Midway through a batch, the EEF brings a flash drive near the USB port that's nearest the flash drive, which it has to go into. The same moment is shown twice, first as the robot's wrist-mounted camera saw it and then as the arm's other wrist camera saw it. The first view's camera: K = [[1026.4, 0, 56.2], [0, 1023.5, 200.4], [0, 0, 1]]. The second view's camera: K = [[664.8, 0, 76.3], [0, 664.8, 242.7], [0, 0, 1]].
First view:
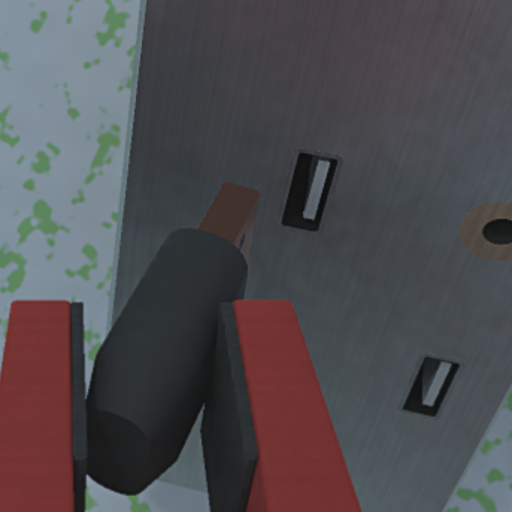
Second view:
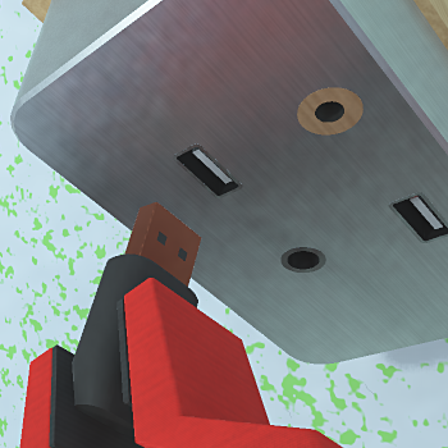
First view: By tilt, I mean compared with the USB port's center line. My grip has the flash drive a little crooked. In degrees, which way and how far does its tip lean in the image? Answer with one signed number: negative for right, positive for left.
-11°
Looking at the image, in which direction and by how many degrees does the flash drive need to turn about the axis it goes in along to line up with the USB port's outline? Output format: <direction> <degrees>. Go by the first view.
clockwise 2
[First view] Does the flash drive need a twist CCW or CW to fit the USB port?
It needs a 2° twist CW.
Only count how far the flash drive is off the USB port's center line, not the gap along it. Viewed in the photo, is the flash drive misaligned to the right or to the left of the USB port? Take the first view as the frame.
Left
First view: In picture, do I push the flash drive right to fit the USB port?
Yes
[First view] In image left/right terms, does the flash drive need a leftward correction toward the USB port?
No
